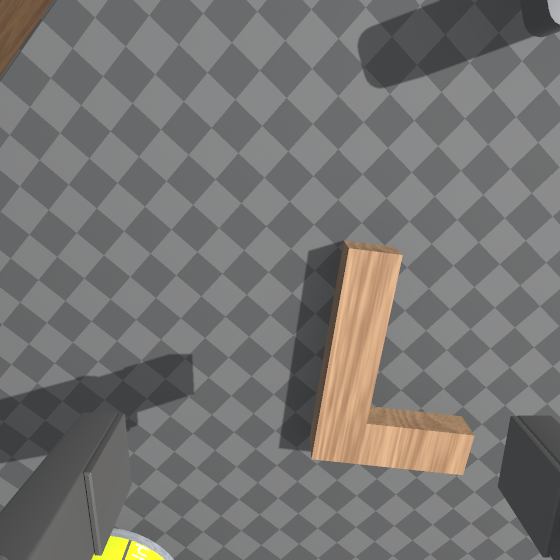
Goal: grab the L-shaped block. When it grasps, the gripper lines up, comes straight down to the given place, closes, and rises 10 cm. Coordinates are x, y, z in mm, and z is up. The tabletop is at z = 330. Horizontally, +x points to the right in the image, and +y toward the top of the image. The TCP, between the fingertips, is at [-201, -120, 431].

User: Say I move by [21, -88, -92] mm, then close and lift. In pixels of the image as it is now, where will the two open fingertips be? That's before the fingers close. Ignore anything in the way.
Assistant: [249, 480] and [430, 481]

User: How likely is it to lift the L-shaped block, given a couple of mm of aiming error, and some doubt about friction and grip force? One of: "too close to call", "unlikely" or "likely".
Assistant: unlikely

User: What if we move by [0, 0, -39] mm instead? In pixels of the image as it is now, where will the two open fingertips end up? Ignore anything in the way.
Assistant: [167, 370] and [445, 372]

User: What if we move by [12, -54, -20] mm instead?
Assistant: [203, 553] and [484, 555]

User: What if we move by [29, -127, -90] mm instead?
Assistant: [266, 545] and [440, 546]

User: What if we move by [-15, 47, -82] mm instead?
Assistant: [144, 205] and [377, 208]

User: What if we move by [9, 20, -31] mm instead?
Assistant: [186, 322] and [492, 324]

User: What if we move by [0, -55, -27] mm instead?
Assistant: [171, 537] and [439, 538]
